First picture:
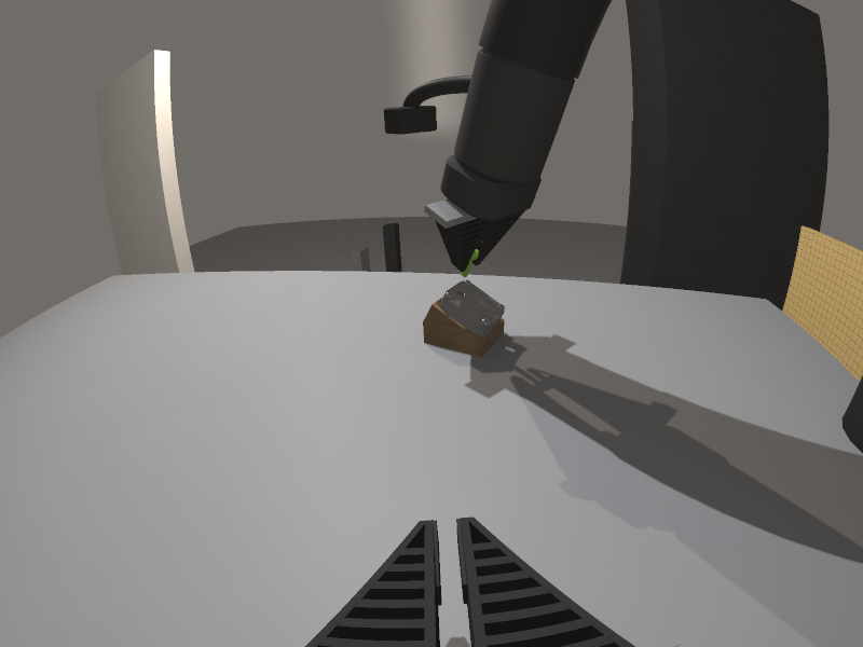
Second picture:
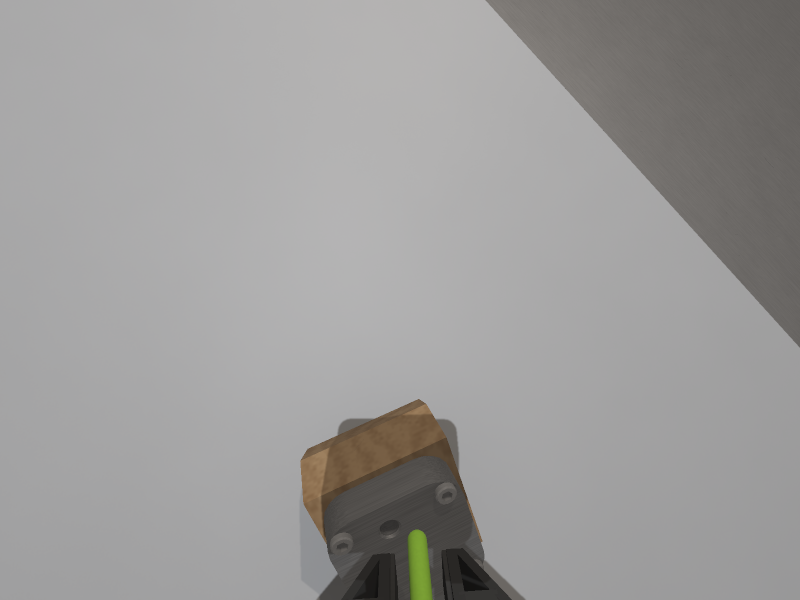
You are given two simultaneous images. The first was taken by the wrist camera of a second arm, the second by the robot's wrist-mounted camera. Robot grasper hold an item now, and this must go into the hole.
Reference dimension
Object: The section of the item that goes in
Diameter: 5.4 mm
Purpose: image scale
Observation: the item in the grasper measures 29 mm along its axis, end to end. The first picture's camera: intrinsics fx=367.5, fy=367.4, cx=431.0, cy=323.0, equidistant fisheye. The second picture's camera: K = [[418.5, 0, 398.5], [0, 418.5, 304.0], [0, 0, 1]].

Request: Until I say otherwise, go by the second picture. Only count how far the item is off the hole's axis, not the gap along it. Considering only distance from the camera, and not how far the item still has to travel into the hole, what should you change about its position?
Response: Move it farther from the camera
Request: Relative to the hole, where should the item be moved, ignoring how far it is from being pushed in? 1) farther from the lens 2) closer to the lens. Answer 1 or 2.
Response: 1
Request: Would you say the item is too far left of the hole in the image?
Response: No
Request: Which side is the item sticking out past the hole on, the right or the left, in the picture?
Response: right
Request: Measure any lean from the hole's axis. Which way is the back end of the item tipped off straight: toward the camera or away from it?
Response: The back end is tipped toward the camera.
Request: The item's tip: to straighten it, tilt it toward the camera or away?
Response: Toward, by 4.3°.
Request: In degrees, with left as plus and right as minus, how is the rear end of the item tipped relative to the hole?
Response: +13.4°
